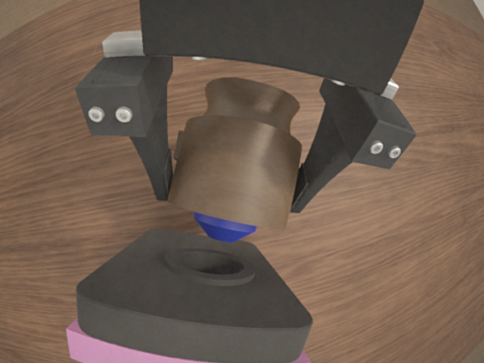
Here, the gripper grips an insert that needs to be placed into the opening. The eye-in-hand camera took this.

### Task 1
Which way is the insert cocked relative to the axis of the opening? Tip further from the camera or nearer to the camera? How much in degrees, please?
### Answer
Nearer, 1°
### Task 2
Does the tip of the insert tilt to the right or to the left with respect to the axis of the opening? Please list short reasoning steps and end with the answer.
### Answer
Tip at (221, 238)
50 mm back along its center line: (243, 138)
If it were straight, that would be at (236, 136)
The difference has a component of 7.5 px to the right
At about 2.04 px/mm, that's 7.5 / 2.04 = 3.7 mm
Its rear end leans asin(3.7 / 50) = 4° that way, so its tip points to the left
Answer: Left
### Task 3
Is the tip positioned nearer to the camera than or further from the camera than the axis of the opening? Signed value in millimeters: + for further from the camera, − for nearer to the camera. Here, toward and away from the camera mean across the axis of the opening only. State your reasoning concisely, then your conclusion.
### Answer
Tip at (221, 238), opening at (210, 261)
Gap along the axis ≈ 12.2 mm
Pushed straight in, it lands at (217, 261)
Its miss has a component of 0.8 px further from the camera
Scale that way ≈ 0.62 px/mm
Offset = 0.8 / 0.62 = 1.3 mm
Answer: 1.3
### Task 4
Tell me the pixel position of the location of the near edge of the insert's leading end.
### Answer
(220, 241)
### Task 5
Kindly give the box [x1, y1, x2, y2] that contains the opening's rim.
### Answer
[178, 251, 241, 273]
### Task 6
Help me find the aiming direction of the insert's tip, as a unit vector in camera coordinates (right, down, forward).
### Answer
[-0.22, 0.98, 0.00]
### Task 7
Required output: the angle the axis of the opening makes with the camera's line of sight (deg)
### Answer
72°
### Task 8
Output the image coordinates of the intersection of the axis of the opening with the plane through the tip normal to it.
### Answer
(214, 237)
